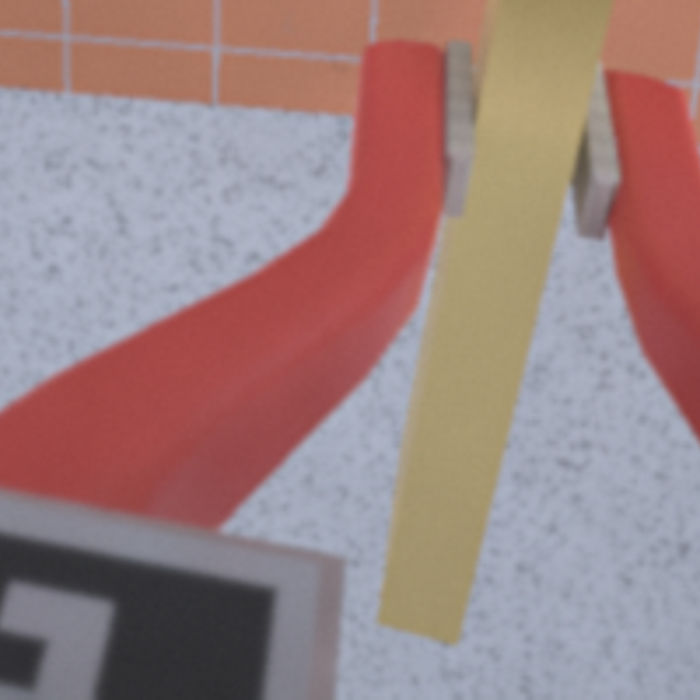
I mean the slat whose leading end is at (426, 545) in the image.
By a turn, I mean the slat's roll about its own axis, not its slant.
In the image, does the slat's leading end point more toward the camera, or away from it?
away

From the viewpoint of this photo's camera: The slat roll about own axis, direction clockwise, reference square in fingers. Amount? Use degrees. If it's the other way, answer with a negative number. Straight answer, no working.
4
